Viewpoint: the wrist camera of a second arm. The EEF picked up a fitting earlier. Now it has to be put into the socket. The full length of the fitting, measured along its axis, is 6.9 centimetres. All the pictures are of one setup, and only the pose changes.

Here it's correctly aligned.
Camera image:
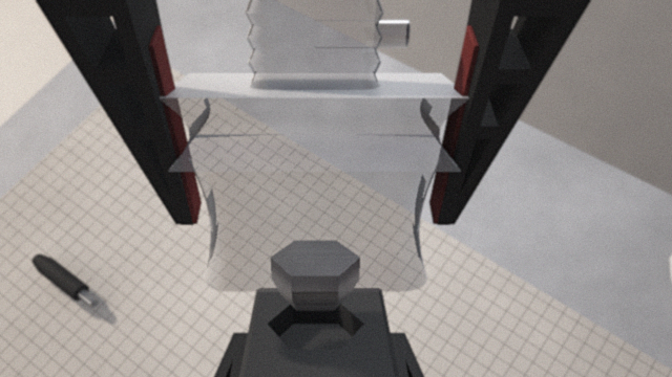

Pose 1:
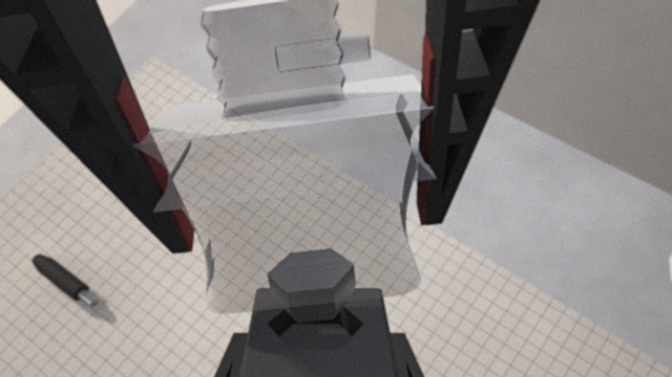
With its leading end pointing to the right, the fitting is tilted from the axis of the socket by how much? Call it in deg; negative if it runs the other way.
7
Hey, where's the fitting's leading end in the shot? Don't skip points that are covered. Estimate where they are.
(315, 303)
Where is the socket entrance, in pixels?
(315, 323)
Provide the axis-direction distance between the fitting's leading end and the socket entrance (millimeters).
4.8 mm
